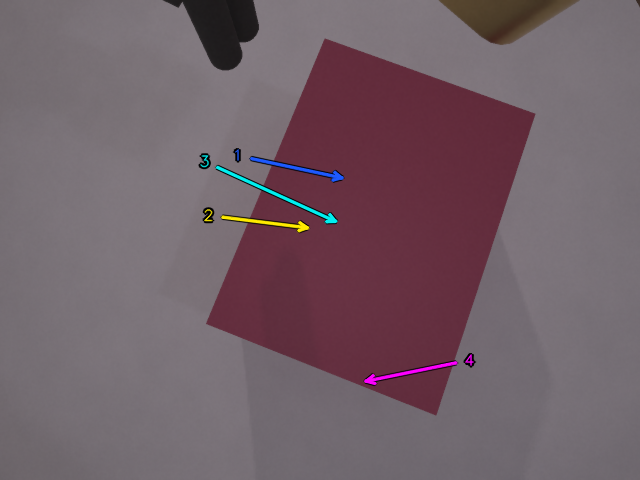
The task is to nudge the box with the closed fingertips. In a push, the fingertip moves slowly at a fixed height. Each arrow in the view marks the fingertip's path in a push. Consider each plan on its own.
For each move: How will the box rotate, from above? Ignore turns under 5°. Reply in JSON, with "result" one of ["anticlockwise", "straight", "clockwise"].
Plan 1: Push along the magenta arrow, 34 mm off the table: {"result": "clockwise"}
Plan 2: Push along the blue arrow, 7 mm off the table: {"result": "clockwise"}
